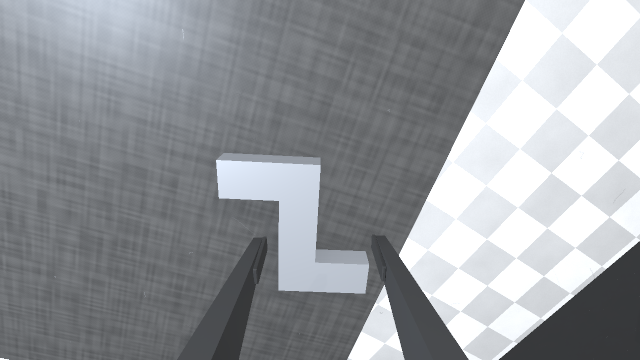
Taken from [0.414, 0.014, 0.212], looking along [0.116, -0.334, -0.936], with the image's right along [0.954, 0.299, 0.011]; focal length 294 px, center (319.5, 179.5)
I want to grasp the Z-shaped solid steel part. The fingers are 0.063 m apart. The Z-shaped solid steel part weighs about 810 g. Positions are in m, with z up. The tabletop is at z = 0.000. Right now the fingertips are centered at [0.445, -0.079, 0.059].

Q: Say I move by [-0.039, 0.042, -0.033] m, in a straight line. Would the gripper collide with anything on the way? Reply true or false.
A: false

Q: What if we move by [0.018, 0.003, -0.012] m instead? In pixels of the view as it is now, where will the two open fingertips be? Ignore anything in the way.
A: [297, 235] and [395, 233]

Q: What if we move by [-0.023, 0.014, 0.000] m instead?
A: [234, 212] and [343, 210]

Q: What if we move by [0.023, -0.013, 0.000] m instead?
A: [297, 269] and [397, 267]

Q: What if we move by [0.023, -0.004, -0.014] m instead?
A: [302, 244] and [397, 242]
